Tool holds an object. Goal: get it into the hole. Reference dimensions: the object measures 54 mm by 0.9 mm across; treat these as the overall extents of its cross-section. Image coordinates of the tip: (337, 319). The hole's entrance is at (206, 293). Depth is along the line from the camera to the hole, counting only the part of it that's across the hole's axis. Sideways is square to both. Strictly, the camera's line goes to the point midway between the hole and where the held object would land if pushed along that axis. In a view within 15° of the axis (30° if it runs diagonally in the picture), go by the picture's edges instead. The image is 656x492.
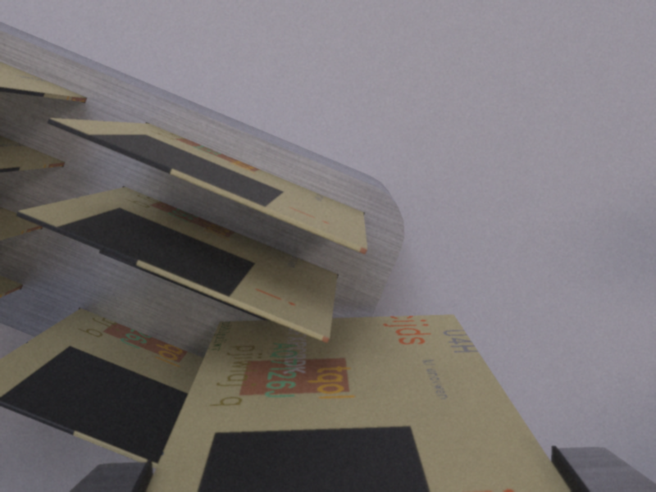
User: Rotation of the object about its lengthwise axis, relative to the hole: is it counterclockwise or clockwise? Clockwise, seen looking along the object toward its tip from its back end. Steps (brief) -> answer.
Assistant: Across its tip, its midline runs from (226, 322) to (447, 316)
Matched to the hole, that would run from (233, 279) to (437, 358)
So it's rolled about 24° counterclockwise
Answer: counterclockwise

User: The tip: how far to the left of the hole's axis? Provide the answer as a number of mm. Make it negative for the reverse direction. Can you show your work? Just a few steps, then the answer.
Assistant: Tip at (337, 319), hole at (206, 293)
Gap along the axis ≈ 4.6 mm
Pushed straight in, it lands at (337, 314)
Its miss has a component of 126.7 px right
Scale that way ≈ 4.21 px/mm
Offset = 126.7 / 4.21 = 30.1 mm
Answer: -30.1

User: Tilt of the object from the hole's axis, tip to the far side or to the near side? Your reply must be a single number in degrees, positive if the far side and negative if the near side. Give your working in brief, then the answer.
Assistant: Tip at (337, 319)
50 mm back along its center line: (347, 414)
If it were straight, that would be at (329, 401)
The difference has a component of 4.4 px to the far side
At about 5.97 px/mm, that's 4.4 / 5.97 = 0.7 mm
Its back end leans asin(0.7 / 50) = 1° that way, so its tip points to the near side
Answer: -1

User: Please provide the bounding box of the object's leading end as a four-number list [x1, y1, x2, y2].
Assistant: [225, 314, 447, 324]

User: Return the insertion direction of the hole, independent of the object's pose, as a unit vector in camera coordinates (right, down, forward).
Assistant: [0.04, -0.16, 0.99]

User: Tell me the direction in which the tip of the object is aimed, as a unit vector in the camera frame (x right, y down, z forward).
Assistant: [-0.02, -0.20, 0.98]

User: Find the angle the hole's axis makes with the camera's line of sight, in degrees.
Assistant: 18°
